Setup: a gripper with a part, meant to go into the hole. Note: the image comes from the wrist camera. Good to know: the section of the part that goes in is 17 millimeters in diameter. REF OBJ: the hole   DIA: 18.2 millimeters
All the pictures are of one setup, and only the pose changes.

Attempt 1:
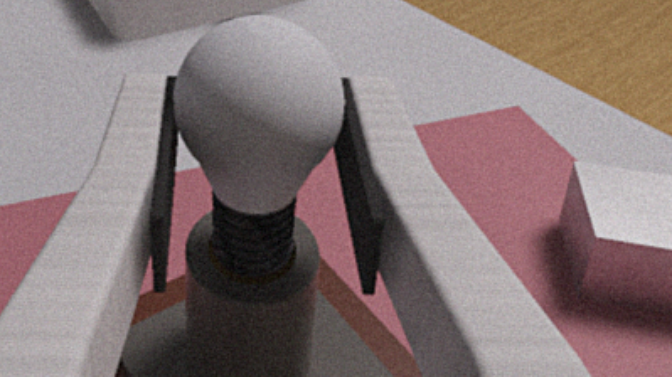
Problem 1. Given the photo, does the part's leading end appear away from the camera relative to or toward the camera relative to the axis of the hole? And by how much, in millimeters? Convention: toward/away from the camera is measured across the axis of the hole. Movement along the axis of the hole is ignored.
away, 0.4 mm
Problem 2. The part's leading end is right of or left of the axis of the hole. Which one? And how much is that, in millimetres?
0.0 mm
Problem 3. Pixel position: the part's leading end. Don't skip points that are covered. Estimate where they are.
[252, 246]
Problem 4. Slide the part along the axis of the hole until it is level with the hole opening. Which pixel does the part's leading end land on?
[252, 246]

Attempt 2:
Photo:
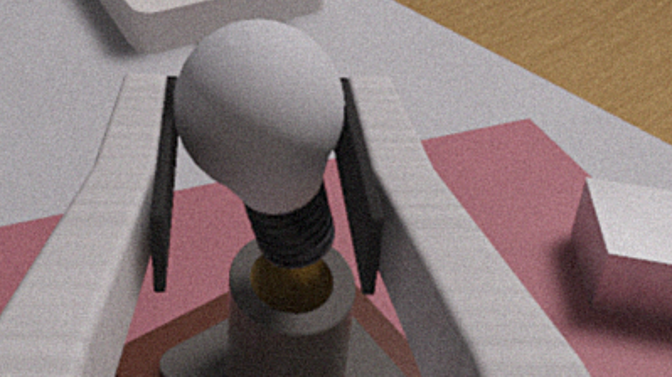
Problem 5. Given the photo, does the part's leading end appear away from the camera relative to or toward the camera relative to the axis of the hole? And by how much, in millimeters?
toward, 2.0 mm
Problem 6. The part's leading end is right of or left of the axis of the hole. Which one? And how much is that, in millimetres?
right, 0.4 mm
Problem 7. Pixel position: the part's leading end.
[296, 236]
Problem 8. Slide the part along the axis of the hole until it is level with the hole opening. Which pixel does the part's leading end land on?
[293, 285]

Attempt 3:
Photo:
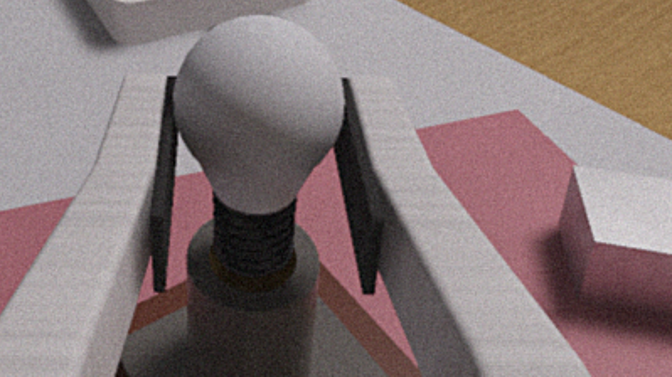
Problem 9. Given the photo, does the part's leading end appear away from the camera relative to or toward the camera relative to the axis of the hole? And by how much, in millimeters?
0.0 mm
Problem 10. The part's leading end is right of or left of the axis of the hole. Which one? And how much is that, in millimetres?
0.0 mm
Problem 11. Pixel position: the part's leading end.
[253, 246]
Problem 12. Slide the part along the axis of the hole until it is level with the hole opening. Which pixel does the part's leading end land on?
[252, 255]

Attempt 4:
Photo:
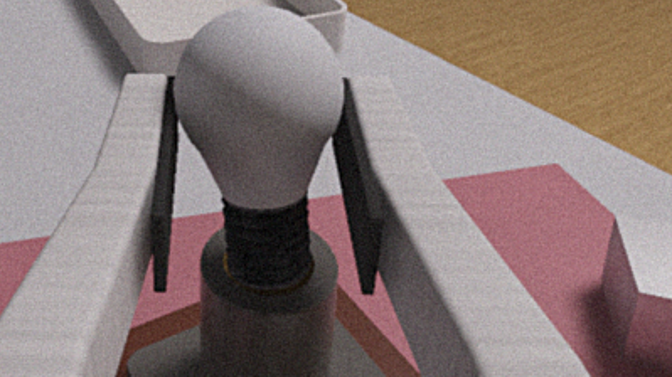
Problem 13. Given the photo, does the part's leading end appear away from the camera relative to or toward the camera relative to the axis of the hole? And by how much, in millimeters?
toward, 2.7 mm
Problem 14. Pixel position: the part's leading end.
[269, 264]
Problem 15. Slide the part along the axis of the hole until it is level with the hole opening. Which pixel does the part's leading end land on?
[268, 270]

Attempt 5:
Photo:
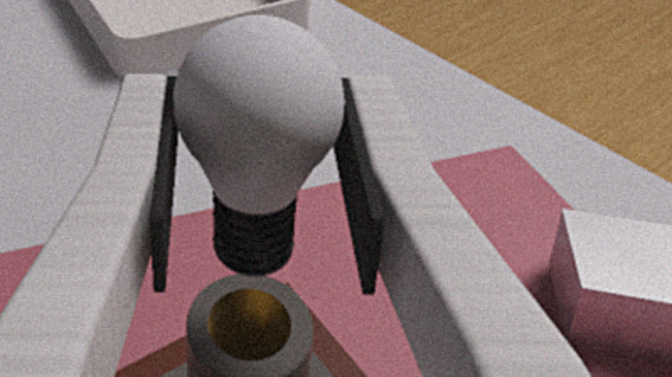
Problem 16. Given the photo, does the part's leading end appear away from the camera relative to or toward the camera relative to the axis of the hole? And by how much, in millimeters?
away, 0.2 mm
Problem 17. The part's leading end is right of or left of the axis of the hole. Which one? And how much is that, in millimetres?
right, 0.3 mm
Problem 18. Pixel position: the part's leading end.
[253, 246]
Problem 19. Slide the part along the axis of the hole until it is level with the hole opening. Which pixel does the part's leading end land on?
[250, 322]

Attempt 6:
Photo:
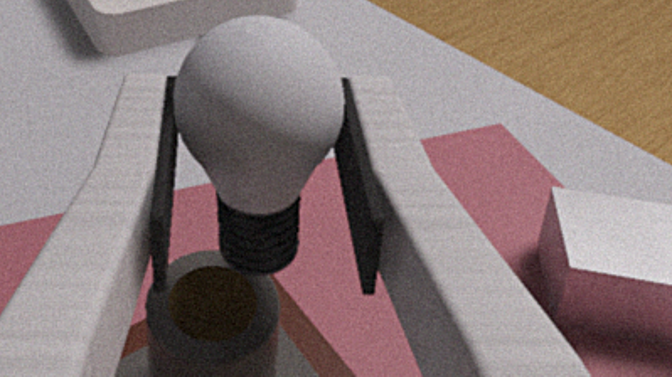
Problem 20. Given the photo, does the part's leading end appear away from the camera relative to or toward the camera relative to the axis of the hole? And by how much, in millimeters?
away, 6.0 mm
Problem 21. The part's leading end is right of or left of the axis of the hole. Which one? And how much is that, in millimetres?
right, 9.1 mm
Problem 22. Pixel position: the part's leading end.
[258, 245]
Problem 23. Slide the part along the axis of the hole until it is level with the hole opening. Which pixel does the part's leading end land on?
[257, 279]

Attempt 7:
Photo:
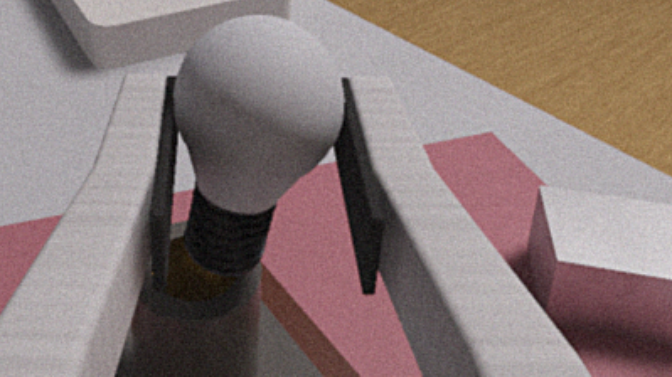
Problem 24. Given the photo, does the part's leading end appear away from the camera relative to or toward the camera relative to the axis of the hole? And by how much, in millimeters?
toward, 0.2 mm
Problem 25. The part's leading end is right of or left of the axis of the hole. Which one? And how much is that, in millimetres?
right, 5.8 mm
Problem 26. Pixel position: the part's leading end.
[223, 245]
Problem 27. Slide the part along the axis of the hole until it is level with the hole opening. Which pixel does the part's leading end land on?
[223, 266]
